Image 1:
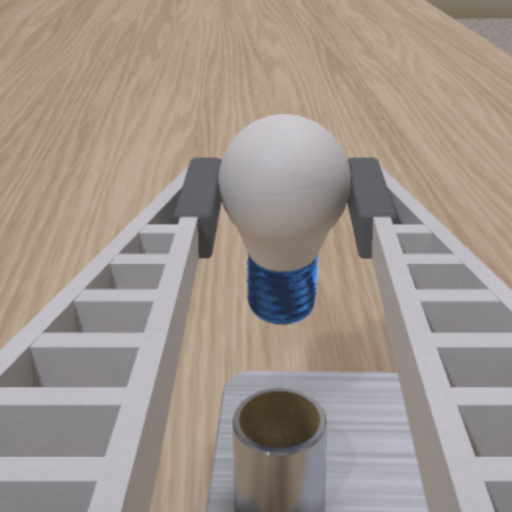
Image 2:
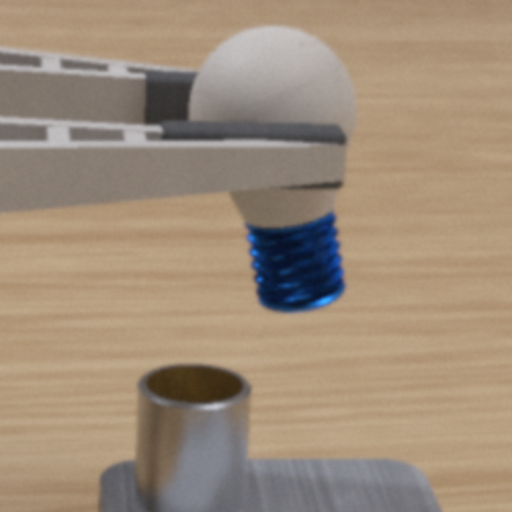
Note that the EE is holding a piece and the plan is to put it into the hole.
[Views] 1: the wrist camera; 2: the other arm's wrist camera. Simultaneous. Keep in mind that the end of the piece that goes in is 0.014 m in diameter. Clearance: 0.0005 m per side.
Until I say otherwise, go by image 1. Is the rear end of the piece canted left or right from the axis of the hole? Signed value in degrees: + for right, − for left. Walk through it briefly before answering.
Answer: Bottom at (281, 300)
30 mm back along its center line: (284, 177)
If it were straight, that would be at (281, 161)
The difference has a component of 2.9 px right
At about 5.34 px/mm, that's 2.9 / 5.34 = 0.5 mm
Its rear end leans asin(0.5 / 30) = 1° that way, so its bottom points left
Answer: 1

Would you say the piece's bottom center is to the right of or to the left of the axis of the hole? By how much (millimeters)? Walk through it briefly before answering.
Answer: Bottom at (281, 300), hole at (279, 418)
Gap along the axis ≈ 14.6 mm
Pushed straight in, it lands at (281, 363)
Its miss has a component of 1.8 px right
Scale that way ≈ 5.11 px/mm
Offset = 1.8 / 5.11 = 0.4 mm
Answer: 0.4 mm right

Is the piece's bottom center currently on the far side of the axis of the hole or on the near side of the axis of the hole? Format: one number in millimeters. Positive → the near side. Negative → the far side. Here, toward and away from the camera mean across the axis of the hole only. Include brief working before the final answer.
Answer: Image 1: bottom at (281, 300), hole at (279, 418)
Image 2: bottom at (302, 295), hole at (194, 383)
Let g be the gap along the axis, d the offset away from image 1's camera, and s the offset to the right in image 1
s ≈ 0.4 mm
In image 1 it looks 21.3 mm out along the axis: 0.77 g + 0.64 d = 21.3
In image 2 it looks 15.7 mm across the axis (right is positive): 0.99 d + 0.11 s = 15.7
Solving: g = 14.5 mm, d = 15.8 mm
Answer: -15.8

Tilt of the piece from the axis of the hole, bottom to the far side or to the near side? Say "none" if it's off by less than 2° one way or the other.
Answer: far side
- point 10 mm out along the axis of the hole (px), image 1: (279, 371)
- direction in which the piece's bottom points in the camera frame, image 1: [-0.02, 0.90, 0.44]
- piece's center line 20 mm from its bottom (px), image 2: (282, 171)
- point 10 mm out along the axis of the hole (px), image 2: (197, 323)
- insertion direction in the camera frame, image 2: [-0.06, 0.93, 0.36]
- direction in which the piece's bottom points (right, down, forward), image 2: [0.15, 0.90, 0.40]
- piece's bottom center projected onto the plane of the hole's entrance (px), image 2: (296, 384)
